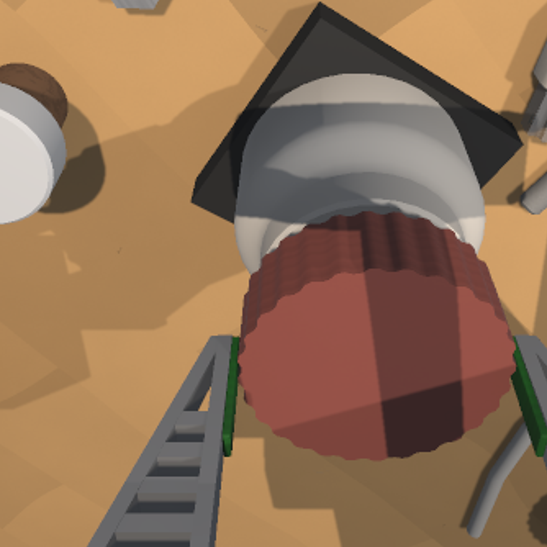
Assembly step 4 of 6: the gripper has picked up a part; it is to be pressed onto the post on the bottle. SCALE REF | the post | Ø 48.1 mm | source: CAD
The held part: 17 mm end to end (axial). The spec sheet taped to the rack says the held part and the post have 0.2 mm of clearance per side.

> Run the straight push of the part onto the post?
Yes. It's lined up and straight, so slide it straight on.
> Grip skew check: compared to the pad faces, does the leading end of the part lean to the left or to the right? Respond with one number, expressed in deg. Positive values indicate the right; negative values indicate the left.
0
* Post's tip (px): (366, 289)
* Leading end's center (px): (368, 311)
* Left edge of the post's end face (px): (264, 299)
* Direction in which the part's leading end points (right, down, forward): [0.00, -0.51, 0.86]
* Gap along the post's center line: 7 mm
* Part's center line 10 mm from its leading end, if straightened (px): (372, 347)
